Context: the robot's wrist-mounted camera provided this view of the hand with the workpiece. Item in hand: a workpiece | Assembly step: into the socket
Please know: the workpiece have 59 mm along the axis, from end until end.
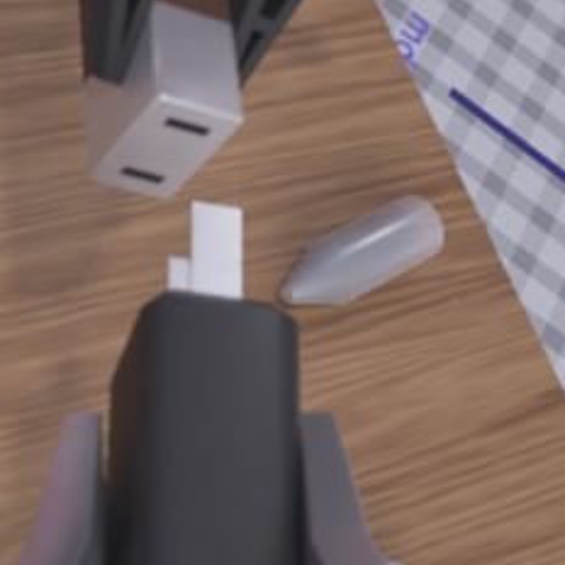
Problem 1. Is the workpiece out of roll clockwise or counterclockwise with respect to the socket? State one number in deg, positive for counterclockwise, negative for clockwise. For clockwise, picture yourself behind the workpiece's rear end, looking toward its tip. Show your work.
Across its tip, its midline runs from (179, 231) to (226, 238)
Matched to the socket, that would run from (182, 227) to (223, 242)
So it's rolled about 16° counterclockwise
=> 16
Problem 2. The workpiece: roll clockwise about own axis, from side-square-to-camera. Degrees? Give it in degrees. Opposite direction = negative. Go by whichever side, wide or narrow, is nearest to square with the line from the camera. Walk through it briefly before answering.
Across its tip, its midline runs from (179, 231) to (226, 238)
Square to the camera, that would run from (178, 234) to (227, 235)
So it's rolled about 14° clockwise
=> 14
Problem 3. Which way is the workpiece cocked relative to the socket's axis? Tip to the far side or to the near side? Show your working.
If it were straight, the workpiece would be seen about 58° from end-on
It's seen about 55° from end-on
Its rear end leans 58 - 55 = 3° to the near side, so its tip points to the far side
=> Far side
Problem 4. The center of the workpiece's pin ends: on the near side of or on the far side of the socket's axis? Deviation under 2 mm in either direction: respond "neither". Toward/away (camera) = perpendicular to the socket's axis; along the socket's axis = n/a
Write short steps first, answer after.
Tip at (203, 234), socket at (164, 151)
Gap along the axis ≈ 18.9 mm
Pushed straight in, it lands at (191, 117)
Its miss has a component of 31.6 px to the near side
Scale that way ≈ 4.27 px/mm
Offset = 31.6 / 4.27 = 7.4 mm
=> Near side
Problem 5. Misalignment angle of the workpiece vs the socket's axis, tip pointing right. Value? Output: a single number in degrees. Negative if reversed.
5
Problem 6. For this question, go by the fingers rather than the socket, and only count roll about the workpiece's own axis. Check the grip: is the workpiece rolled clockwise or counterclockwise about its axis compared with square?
Clockwise
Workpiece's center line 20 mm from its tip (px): (201, 367)
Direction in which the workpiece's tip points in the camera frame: [0.01, -0.85, 0.53]
